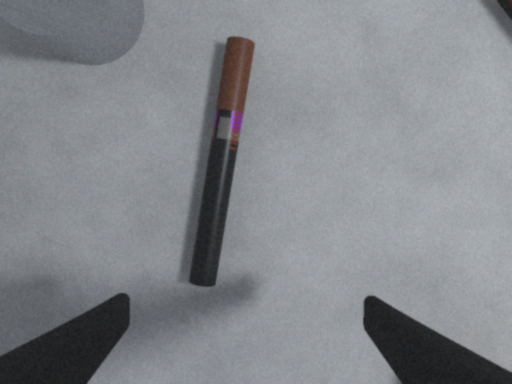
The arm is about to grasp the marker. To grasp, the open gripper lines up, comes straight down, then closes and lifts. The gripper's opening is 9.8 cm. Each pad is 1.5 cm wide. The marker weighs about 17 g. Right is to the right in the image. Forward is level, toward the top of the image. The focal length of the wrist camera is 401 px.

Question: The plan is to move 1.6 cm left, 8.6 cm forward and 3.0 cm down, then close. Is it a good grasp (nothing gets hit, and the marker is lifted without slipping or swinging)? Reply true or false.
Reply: false

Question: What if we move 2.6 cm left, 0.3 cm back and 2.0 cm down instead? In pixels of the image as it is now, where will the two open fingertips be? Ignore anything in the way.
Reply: [85, 301] and [295, 303]

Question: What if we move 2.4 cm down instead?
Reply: [145, 292] and [350, 294]

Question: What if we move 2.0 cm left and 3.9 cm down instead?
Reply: [112, 284] and [302, 286]

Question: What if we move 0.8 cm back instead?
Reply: [130, 330] and [363, 331]

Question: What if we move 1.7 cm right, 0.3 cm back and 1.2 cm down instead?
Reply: [174, 308] and [392, 310]

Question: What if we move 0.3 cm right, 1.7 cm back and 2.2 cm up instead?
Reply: [120, 376] and [387, 378]
